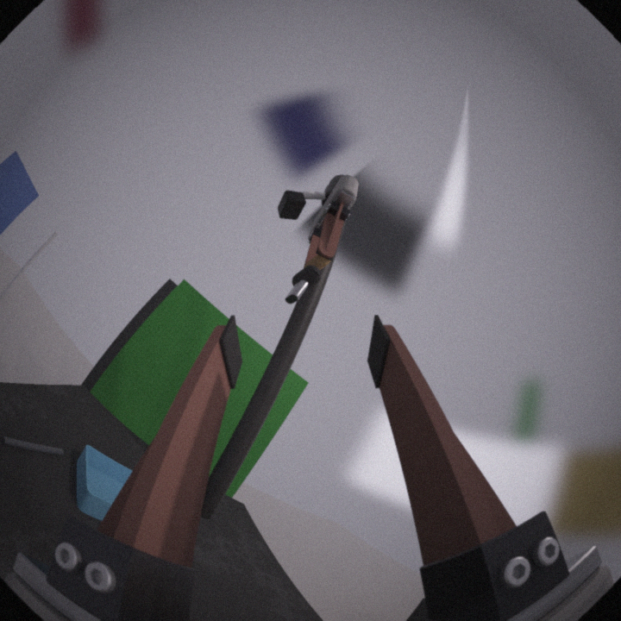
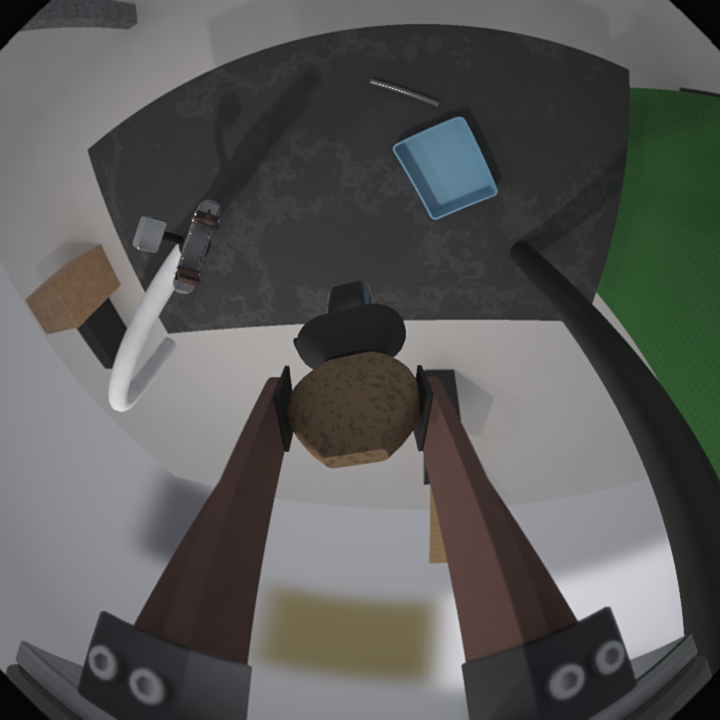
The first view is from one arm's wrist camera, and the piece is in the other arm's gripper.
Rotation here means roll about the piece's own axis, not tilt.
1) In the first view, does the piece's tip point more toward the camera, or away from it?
toward
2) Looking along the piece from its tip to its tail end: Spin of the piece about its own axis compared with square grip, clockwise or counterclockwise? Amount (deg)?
clockwise, 14°
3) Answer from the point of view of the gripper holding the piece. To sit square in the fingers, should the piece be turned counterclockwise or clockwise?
clockwise
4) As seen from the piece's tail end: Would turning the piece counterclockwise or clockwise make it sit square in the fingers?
clockwise
